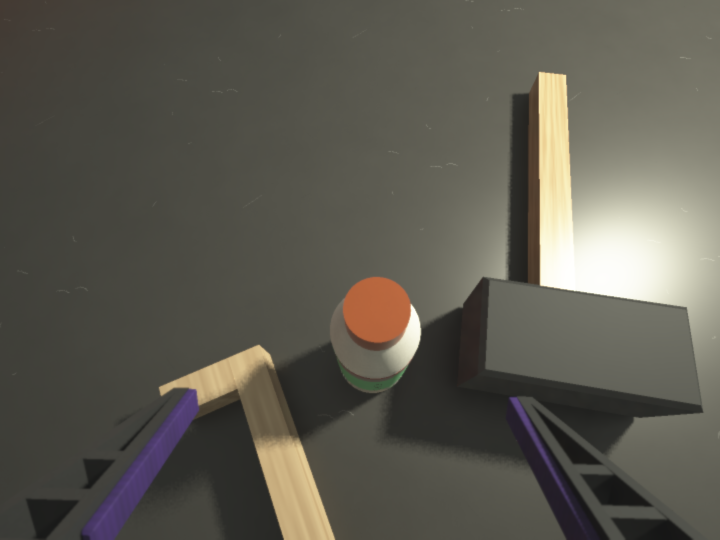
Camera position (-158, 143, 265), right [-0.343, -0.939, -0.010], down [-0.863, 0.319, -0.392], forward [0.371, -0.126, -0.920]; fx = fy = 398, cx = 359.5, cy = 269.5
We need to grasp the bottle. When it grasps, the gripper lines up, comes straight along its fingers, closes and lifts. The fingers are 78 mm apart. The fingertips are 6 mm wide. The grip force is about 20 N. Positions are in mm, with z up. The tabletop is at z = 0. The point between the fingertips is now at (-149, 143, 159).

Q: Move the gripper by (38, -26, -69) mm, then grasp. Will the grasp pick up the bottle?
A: Yes
